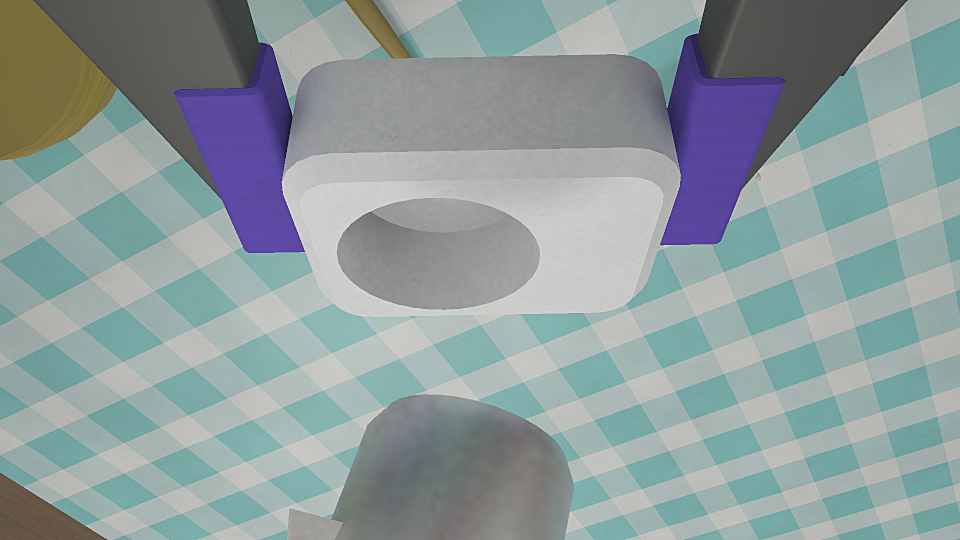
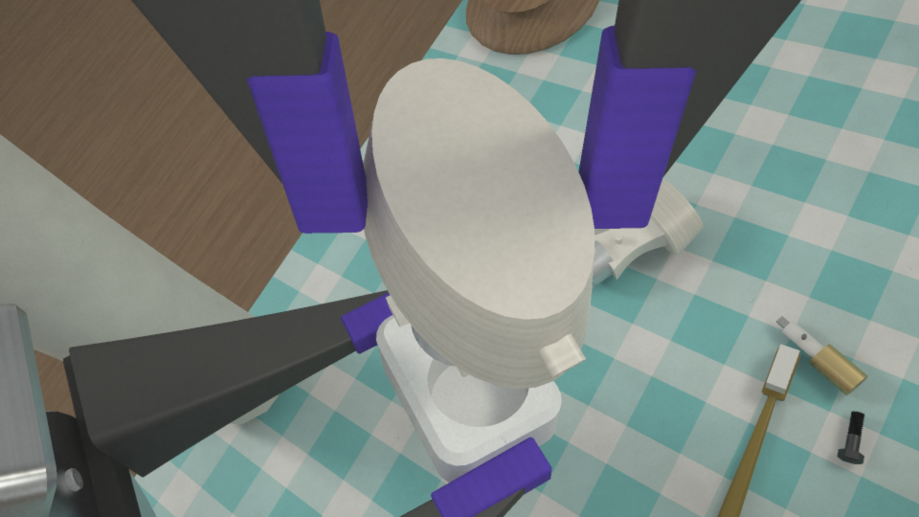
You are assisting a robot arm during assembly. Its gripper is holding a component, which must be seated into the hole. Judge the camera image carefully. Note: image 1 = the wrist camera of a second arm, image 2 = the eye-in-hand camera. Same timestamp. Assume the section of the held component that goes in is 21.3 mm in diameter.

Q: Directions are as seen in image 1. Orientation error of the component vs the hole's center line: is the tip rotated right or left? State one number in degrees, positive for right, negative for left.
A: 16

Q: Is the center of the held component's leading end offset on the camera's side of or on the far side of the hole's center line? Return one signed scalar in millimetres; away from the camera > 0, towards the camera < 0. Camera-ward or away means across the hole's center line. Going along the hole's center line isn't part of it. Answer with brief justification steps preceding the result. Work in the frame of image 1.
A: Image 1: tip at [473, 442], hole at [439, 260]
Image 2: tip at [460, 319], hole at [478, 378]
Let g be the gap along the axis, d the offset away from image 1's camera, and s the offset to the right in image 1
s ≈ 3.9 mm
In image 1 it looks 18.3 mm out along the axis: 0.84 g + 0.55 d - 0.01 s = 18.3
In image 2 it looks -3.8 mm across the axis (right is positive): 0.9 d - 0.44 s = -3.8
Solving: g = 23.3 mm, d = -2.3 mm
Answer: -2.3

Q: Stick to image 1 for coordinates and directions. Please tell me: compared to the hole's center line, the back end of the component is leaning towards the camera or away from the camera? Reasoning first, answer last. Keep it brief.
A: If it were straight, the component would be seen about 71° from end-on
It's seen about 67° from end-on
Its back end leans 71 - 67 = 4° towards the camera, so its tip points away from the camera
Answer: towards
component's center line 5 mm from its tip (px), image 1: [460, 489]
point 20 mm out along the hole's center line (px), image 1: [436, 418]
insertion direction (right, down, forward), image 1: [-0.01, -0.84, 0.54]
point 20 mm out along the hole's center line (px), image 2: [478, 337]
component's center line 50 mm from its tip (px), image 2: [473, 231]
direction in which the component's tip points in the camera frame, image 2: [-0.04, 0.33, 0.94]
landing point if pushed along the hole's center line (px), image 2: [462, 368]
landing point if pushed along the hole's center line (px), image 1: [471, 249]
